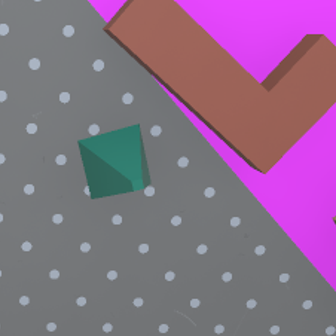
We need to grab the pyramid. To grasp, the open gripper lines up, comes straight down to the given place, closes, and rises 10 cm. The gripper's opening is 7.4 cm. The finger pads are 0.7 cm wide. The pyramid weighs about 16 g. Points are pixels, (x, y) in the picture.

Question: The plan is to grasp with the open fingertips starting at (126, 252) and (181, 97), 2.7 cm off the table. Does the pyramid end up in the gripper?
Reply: No
